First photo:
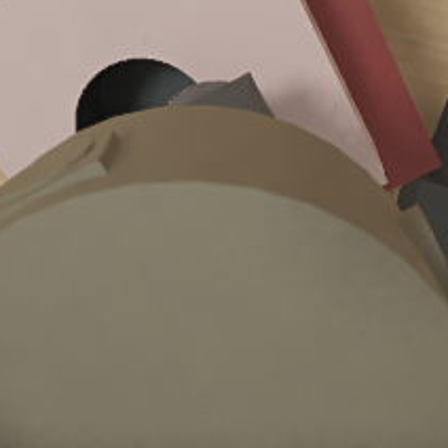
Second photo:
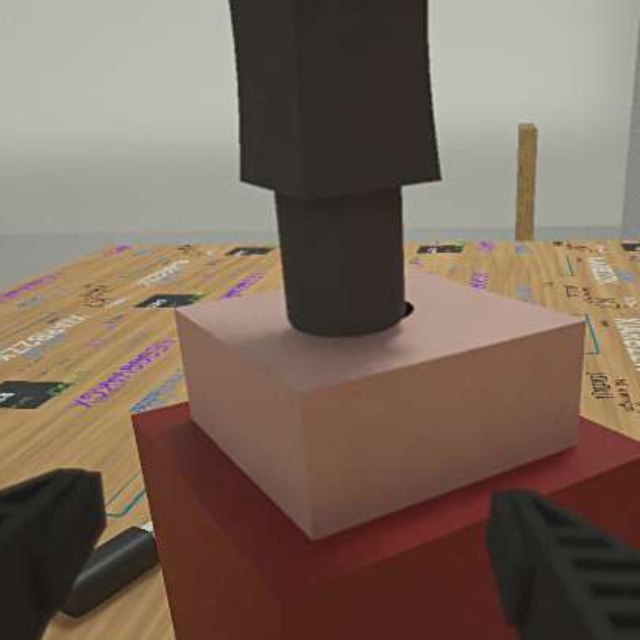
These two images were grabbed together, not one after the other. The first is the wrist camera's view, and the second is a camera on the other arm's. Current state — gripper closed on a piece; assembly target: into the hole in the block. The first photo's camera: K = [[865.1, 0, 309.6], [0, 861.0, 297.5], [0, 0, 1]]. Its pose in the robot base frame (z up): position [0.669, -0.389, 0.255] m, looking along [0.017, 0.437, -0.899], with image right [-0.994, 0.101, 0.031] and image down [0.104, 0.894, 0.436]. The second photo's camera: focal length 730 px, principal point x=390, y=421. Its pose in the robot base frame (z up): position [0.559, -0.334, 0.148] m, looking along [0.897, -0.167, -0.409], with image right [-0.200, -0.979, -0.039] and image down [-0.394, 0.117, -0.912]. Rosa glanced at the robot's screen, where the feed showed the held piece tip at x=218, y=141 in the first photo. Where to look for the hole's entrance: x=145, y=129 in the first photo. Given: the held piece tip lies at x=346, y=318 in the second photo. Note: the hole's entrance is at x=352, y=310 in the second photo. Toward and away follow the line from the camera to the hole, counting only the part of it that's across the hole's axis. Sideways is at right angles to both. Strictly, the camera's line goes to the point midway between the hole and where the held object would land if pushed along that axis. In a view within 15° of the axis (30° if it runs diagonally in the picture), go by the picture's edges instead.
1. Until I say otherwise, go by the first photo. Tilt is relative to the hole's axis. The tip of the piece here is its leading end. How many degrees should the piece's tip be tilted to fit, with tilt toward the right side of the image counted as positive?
2°
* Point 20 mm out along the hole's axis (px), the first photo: x=126, y=164
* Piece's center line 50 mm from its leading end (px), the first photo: x=209, y=259
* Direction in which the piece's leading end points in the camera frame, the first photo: [-0.07, -0.44, 0.90]
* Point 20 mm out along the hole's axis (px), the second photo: x=346, y=203
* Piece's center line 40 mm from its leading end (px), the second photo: x=330, y=66
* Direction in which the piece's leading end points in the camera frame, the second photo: [0.04, 0.89, 0.45]
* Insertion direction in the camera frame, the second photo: [0.04, 0.91, 0.41]
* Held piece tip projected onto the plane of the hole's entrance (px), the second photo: x=347, y=329
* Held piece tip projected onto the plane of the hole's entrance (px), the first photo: x=219, y=138
